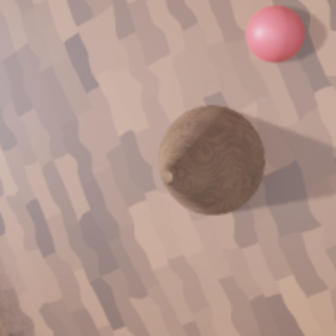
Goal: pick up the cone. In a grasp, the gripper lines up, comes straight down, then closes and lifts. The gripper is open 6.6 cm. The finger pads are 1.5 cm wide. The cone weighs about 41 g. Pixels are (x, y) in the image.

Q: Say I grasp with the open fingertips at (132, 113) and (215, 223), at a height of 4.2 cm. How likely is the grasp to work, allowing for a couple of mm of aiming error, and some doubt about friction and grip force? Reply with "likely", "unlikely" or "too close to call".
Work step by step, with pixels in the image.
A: Way in: clear.
The fingers overlap it by 2.7 cm from their tips.
Width at the pads: 2.6 cm
Once gripped, the pads press on it about 20° from head-on.
Weight: about 41 g
Center of mass: (200, 164), 0.4 cm horizontally from the middle of where it's gripped
The pads can hold that.
Answer: likely
